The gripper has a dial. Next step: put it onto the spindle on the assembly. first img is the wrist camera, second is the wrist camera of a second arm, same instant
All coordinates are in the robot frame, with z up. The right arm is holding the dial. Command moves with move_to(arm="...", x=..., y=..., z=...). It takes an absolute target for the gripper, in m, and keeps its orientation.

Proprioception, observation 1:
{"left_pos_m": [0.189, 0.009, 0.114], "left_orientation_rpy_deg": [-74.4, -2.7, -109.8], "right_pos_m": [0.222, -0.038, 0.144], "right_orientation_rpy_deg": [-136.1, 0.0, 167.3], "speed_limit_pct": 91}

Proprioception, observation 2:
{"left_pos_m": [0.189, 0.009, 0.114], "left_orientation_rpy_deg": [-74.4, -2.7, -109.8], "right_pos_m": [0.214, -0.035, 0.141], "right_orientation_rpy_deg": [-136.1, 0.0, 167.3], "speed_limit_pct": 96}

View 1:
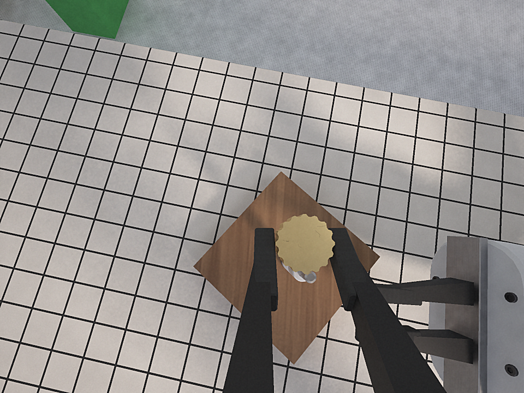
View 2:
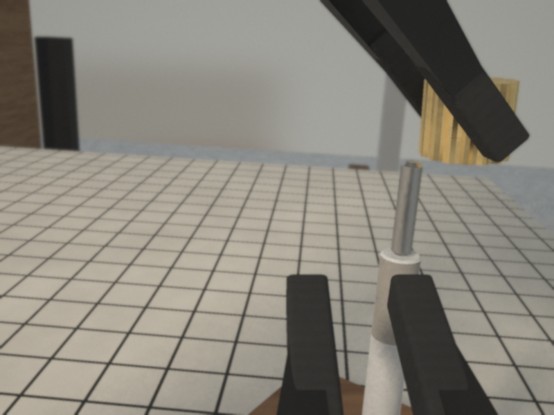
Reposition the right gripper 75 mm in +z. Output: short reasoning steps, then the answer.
Now at [0.214, -0.035, 0.141]
Move by [0.000, 0.000, 0.075]
x: 0.214 + 0.000 = 0.214
y: -0.035 + 0.000 = -0.035
z: 0.141 + 0.075 = 0.216
Answer: move_to(arm="right", x=0.214, y=-0.035, z=0.216)
